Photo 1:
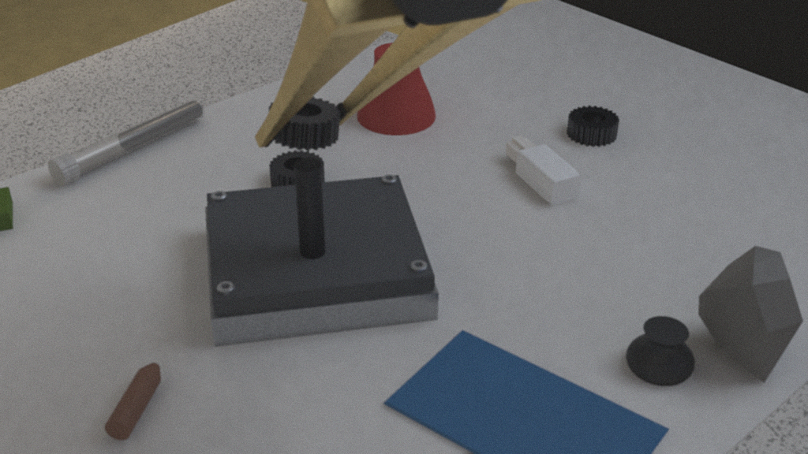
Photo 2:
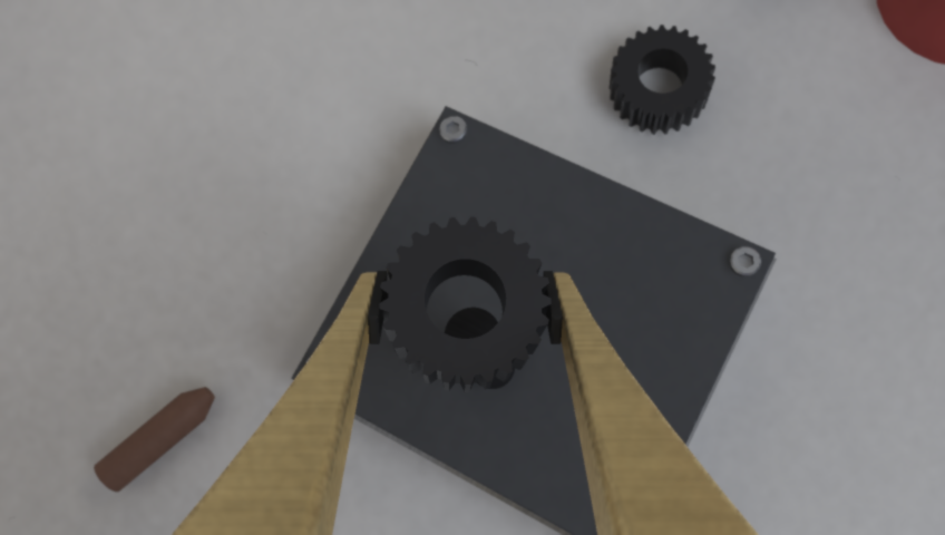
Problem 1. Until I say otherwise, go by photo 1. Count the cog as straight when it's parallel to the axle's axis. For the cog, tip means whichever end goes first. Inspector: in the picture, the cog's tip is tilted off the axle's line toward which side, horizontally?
Left
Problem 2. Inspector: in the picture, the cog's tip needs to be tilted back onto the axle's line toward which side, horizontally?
Right
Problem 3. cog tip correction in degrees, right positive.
6.4
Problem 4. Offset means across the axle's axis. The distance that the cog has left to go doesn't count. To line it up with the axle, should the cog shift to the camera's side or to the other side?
the camera's side
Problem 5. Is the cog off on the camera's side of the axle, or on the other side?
the other side
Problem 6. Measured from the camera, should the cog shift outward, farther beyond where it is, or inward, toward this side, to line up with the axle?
Inward
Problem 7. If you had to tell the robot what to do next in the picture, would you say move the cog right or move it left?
I'd say move it right.
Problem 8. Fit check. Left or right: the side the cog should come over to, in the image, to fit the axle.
Right
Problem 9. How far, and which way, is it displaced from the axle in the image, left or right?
1 mm left
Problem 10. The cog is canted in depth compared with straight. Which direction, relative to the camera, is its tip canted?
Toward the camera
